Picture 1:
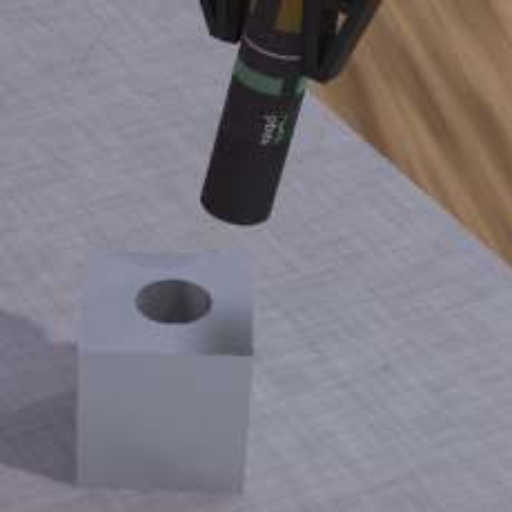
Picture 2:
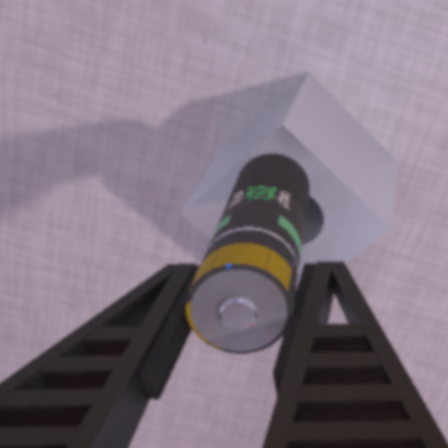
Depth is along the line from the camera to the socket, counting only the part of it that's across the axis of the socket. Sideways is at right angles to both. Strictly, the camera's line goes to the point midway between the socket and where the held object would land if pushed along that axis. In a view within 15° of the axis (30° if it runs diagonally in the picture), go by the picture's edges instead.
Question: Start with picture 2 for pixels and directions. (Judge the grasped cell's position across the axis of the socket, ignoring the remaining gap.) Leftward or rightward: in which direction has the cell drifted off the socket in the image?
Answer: Leftward

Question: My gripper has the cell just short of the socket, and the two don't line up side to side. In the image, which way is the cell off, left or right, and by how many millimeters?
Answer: Left, 5.7 mm

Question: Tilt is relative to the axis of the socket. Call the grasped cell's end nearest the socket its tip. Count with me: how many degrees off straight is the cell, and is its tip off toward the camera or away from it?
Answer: 10 degrees, away from the camera.

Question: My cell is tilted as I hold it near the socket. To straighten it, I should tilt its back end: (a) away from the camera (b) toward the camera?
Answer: a

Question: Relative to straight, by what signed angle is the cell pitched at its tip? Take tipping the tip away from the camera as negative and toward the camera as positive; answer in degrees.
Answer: -10°

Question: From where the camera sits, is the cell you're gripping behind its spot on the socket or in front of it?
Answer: In front

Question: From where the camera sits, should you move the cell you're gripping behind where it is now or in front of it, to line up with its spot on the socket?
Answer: Behind

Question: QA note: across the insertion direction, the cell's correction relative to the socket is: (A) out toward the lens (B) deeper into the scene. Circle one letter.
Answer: B

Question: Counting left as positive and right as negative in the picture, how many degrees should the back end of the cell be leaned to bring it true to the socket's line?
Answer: 3°
